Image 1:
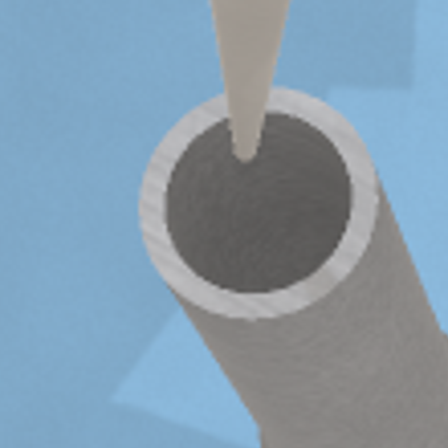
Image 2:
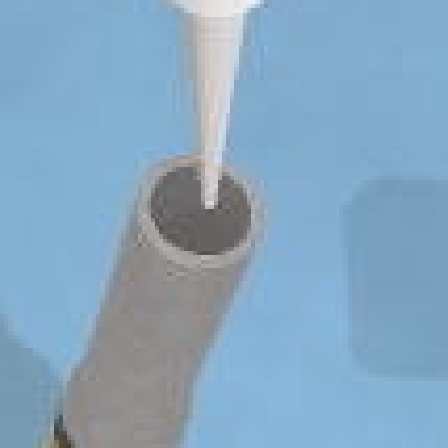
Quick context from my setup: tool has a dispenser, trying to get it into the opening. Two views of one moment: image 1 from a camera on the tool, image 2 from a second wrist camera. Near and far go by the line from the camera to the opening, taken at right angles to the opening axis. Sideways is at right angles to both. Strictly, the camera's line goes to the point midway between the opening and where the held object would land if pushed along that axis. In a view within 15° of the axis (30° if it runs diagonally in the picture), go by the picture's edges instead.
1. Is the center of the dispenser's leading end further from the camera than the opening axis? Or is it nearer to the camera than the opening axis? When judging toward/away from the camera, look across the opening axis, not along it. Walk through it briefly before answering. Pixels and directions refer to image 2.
Image 2: tip at (208, 203), opening at (200, 209)
Image 1: tip at (245, 150), opening at (257, 202)
Let g be the gap along the axis, d the offset away from image 2's camera, and s the offset to the right in image 2
s ≈ 0.7 mm
In image 2 it looks 1.2 mm out along the axis: 0.54 g + 0.84 d = 1.2
In image 1 it looks 4.0 mm out along the axis: 0.36 g - 0.67 d + 0.65 s = 4.0
Solving: g = 5.7 mm, d = -2.2 mm
=> nearer
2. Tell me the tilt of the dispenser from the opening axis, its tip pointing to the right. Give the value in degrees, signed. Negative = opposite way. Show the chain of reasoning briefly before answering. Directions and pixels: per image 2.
Tip at (208, 203)
30 mm back along its center line: (212, 85)
If it were straight, that would be at (254, 85)
The difference has a component of 39.1 px to the left
At about 7.8 px/mm, that's 39.1 / 7.8 = 5.0 mm
Its back end leans asin(5.0 / 30) = 10° that way, so its tip points to the right
=> 10
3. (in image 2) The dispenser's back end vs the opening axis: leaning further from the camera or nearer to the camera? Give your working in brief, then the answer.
If it were straight, the dispenser would be seen about 33° from end-on
It's seen about 30° from end-on
Its back end leans 33 - 30 = 3° nearer to the camera, so its tip points further from the camera
=> nearer
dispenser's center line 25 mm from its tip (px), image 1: (249, 26)
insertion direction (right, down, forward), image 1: [0.16, 0.18, 0.97]
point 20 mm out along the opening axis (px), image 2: (228, 135)
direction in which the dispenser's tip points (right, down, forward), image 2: [-0.03, 0.44, 0.90]
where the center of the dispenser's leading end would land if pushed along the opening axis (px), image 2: (200, 223)
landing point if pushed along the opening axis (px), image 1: (257, 174)
